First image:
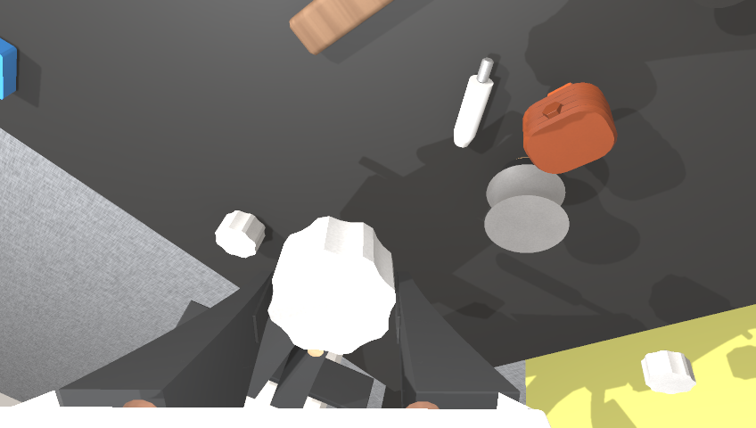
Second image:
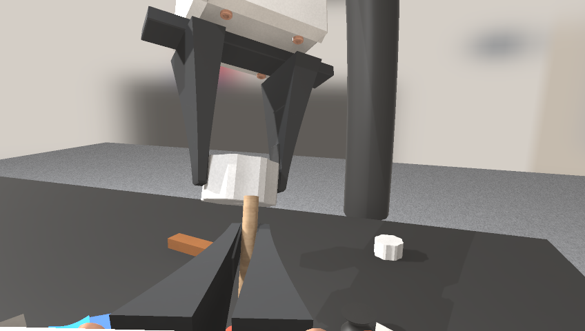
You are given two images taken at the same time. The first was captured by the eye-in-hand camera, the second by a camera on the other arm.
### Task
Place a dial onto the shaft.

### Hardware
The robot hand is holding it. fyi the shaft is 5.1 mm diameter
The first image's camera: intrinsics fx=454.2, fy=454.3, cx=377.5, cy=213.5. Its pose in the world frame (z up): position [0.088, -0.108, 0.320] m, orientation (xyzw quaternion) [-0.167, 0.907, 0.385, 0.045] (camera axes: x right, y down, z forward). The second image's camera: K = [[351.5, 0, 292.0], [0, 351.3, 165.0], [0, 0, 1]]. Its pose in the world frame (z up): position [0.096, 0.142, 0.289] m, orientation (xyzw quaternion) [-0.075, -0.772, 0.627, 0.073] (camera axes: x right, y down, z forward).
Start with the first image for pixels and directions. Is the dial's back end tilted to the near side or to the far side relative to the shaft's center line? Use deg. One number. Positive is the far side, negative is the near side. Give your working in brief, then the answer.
Leading end at (336, 266)
10 mm back along its center line: (334, 286)
If it were straight, that would be at (333, 285)
The difference has a component of 1.4 px to the far side
At about 3.25 px/mm, that's 1.4 / 3.25 = 0.4 mm
Its back end leans asin(0.4 / 10) = 2° that way, so its leading end points to the near side
Final answer: 2

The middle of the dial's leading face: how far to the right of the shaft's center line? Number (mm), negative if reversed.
1.9

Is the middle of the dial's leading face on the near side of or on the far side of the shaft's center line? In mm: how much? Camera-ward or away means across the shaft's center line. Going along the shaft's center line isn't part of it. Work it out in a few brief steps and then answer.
The first image: leading end at (336, 266), shaft at (315, 350)
The second image: leading end at (238, 203), shaft at (251, 196)
Let g be the gap along the axis, d the offset away from the first image's camera, and s the offset to the right in the first image
s ≈ 1.9 mm
In the first image it looks -23.3 mm out along the axis: 0.65 g + 0.76 d - 0.01 s = -23.3
In the second image it looks -3.1 mm out along the axis: 0.99 g + 0.13 d - 0.03 s = -3.1
Solving: g = 1.1 mm, d = -31.5 mm
Final answer: near side, 31.5 mm
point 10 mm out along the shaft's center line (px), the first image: (311, 373)
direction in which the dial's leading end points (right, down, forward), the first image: [-0.02, -0.43, 0.90]
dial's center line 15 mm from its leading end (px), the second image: (241, 168)
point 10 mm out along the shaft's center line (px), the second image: (252, 167)
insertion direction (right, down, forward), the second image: [-0.03, 0.97, -0.22]
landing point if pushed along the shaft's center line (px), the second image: (238, 205)
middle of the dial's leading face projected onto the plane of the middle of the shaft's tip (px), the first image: (336, 264)

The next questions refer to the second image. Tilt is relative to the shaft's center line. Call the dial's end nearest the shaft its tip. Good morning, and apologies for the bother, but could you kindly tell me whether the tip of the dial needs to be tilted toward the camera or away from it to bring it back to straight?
Toward
